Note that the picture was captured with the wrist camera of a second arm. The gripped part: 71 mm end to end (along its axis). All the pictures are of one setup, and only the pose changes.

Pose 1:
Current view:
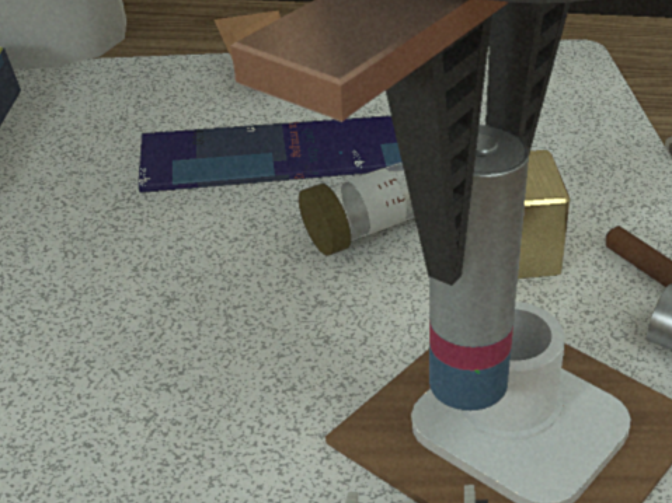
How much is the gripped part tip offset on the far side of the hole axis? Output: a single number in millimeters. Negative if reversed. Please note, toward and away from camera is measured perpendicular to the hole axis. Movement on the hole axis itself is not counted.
-21

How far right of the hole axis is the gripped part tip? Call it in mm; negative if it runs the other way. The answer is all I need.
-12

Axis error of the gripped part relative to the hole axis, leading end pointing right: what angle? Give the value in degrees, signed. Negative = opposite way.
-1

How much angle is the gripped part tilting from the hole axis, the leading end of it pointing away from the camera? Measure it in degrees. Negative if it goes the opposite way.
-2

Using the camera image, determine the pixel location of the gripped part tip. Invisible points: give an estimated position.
[468, 383]

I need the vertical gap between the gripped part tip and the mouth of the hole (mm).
1 mm

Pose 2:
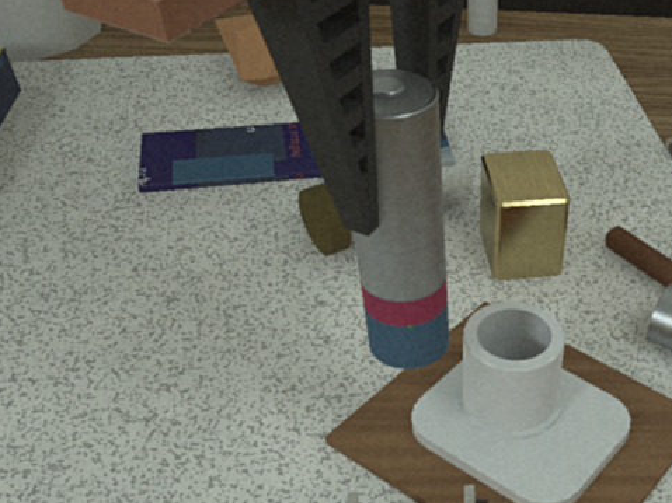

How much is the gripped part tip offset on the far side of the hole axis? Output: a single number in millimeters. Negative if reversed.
-15

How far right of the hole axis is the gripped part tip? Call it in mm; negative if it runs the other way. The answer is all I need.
-29

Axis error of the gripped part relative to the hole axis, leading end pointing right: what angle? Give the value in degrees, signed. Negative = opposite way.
2

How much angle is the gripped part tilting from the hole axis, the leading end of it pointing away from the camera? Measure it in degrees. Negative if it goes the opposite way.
-1

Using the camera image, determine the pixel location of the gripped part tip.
[409, 342]

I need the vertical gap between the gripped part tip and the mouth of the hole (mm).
10 mm

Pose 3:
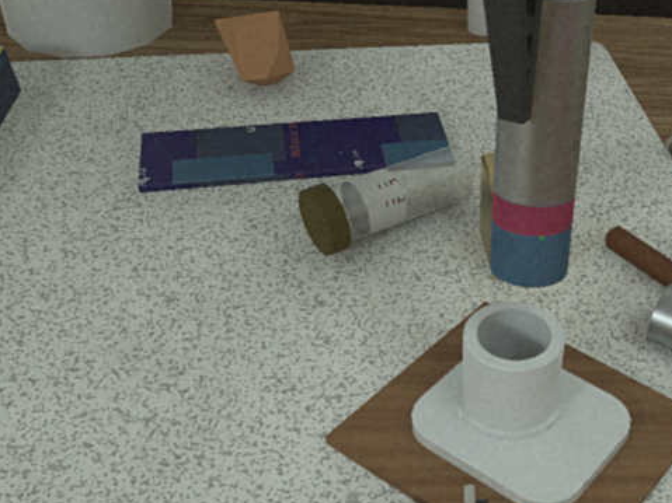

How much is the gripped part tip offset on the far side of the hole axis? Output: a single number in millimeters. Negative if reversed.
2

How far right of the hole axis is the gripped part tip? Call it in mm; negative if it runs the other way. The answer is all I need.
3

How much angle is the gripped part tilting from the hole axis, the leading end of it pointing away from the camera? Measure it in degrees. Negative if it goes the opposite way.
-11

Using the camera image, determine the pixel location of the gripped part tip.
[528, 269]

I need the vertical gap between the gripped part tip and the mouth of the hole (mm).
22 mm

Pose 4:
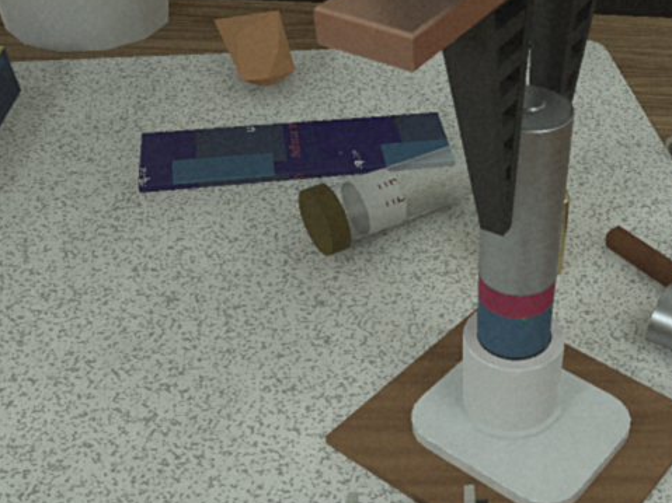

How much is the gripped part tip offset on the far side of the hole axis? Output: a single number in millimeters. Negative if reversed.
0

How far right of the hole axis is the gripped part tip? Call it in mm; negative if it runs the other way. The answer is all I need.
0

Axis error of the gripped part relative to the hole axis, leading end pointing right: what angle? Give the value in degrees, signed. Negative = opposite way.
0

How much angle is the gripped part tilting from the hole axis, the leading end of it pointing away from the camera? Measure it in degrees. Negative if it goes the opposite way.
0

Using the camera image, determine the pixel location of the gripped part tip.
[513, 332]

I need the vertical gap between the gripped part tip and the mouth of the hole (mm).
1 mm

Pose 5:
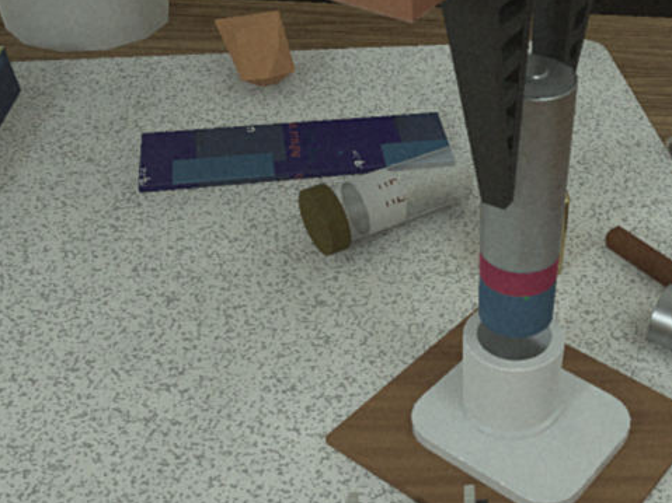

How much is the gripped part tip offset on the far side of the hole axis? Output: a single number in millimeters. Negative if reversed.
0

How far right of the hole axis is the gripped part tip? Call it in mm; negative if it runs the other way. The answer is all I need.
0

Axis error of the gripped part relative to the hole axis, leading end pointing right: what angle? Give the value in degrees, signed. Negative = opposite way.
0

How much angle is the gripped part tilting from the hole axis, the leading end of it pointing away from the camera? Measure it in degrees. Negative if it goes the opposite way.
0

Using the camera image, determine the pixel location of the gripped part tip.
[515, 313]

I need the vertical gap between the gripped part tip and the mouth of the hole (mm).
8 mm
